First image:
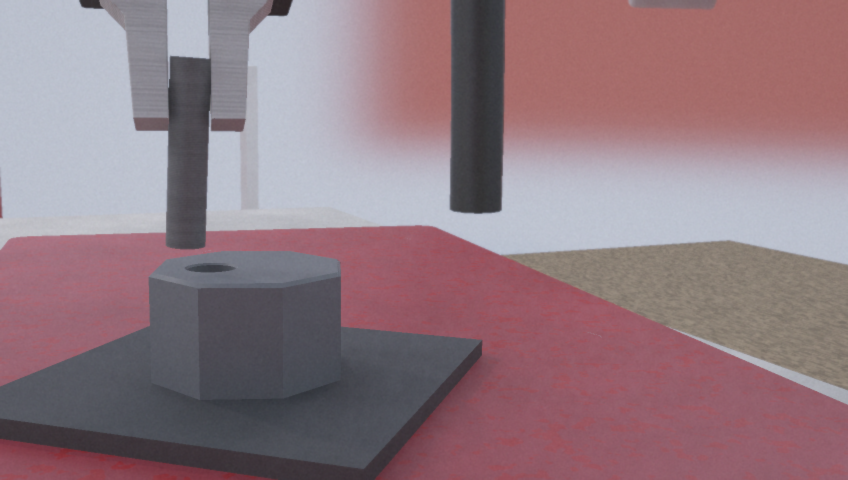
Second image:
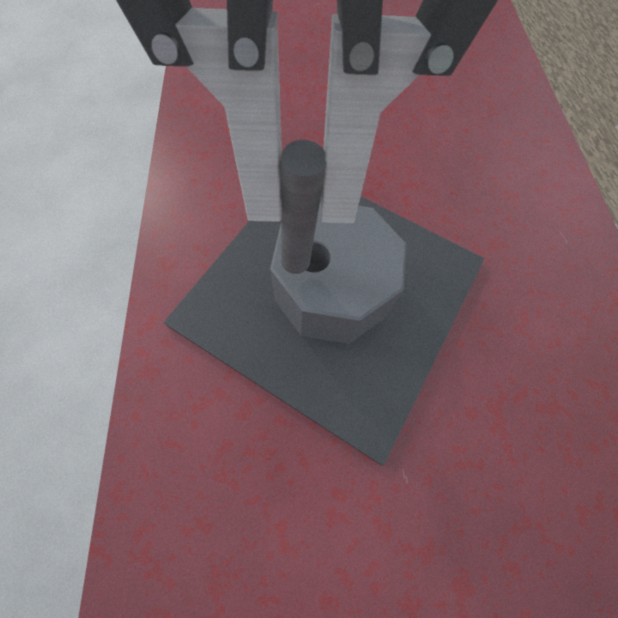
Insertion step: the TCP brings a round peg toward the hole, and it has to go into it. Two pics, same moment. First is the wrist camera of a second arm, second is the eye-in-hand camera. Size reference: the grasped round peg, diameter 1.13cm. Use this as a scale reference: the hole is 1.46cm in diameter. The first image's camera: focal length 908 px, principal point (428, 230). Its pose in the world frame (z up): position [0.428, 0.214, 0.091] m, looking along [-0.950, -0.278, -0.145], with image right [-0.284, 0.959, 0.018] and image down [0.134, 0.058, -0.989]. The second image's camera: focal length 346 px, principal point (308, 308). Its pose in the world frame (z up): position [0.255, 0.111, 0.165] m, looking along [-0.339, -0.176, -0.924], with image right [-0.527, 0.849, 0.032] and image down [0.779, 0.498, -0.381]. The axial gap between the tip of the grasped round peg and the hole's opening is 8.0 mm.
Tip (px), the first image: (185, 245)
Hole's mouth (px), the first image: (211, 267)
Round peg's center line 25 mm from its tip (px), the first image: (187, 160)
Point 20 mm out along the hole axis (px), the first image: (210, 201)
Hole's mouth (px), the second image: (313, 256)
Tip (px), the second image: (295, 260)
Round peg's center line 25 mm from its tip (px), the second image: (298, 224)
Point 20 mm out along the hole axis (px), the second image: (315, 228)
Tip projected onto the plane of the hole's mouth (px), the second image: (295, 270)
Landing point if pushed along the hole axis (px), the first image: (186, 272)
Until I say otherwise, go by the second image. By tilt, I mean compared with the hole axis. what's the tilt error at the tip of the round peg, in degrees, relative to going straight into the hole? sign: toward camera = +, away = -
-2°
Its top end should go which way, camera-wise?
Away from the camera.
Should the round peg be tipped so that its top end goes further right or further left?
left
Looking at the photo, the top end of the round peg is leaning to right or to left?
right
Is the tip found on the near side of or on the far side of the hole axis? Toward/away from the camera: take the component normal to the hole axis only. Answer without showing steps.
Near side
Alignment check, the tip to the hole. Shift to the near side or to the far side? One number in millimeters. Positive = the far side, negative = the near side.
7
